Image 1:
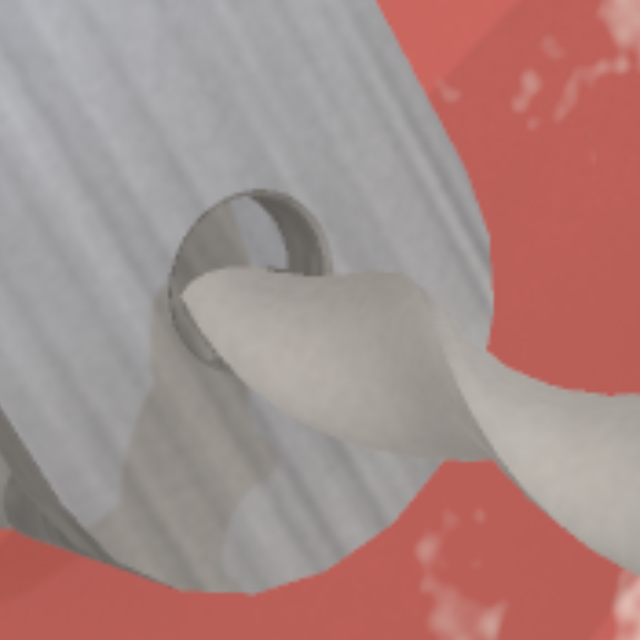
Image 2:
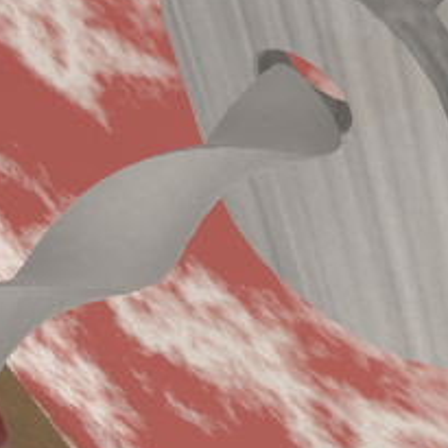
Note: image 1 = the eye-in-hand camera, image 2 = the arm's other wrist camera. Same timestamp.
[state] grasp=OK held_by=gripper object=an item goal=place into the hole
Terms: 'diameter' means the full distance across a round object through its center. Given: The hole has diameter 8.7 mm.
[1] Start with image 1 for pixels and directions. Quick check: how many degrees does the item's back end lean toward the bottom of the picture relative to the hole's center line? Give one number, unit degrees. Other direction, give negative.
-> 9

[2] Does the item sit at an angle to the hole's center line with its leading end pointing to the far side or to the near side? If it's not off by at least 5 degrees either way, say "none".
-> near side

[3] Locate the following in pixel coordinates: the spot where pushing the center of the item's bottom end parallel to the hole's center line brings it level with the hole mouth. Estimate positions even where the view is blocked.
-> (233, 301)

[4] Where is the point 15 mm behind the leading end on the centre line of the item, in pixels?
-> (451, 389)

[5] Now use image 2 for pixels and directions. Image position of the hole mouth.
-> (300, 92)

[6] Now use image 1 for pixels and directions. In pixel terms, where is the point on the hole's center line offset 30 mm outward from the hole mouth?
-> (623, 343)

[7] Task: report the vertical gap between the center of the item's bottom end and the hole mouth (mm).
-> 1.0 mm

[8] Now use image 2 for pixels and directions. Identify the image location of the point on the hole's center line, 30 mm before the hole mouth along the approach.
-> (67, 351)

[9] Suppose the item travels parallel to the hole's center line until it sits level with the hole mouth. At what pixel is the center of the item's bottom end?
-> (314, 97)

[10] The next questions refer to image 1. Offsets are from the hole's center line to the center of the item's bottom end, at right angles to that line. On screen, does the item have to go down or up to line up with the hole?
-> Up

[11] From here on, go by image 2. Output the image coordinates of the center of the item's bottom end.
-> (307, 105)

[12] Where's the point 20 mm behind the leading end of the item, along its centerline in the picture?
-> (138, 224)

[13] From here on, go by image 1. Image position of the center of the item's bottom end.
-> (244, 303)

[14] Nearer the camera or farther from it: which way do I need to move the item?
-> Farther from it.

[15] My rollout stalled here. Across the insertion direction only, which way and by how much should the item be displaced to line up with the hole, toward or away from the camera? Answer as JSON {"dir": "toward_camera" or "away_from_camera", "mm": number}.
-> {"dir": "away_from_camera", "mm": 0.8}

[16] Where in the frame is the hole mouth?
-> (252, 281)

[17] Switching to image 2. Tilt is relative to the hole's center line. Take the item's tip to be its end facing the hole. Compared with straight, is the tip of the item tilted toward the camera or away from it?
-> The tip is tilted 11° away from the camera.

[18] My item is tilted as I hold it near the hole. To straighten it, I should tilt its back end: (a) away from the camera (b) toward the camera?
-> a
